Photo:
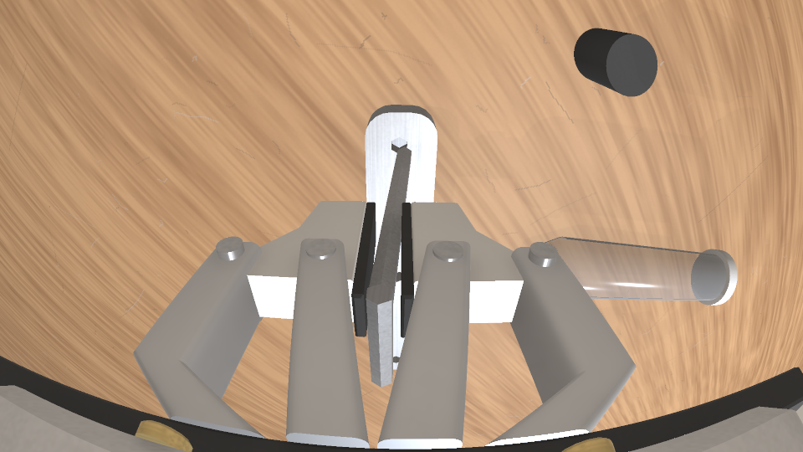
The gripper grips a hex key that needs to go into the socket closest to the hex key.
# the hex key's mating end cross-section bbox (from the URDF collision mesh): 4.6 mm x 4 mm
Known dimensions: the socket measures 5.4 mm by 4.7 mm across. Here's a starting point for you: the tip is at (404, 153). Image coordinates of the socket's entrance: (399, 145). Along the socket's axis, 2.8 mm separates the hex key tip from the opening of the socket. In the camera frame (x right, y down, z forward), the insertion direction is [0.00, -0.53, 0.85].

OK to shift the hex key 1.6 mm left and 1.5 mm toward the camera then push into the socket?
Not yet. Tilt the hex key's tail end 4° right, pivoting on its tip. Then make that move, and push it straight in.
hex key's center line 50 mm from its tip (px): (386, 264)
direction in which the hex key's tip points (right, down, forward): [0.07, -0.55, 0.83]
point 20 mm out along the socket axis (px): (398, 172)
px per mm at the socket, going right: 3.4
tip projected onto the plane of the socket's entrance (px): (404, 150)
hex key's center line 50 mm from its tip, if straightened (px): (405, 258)
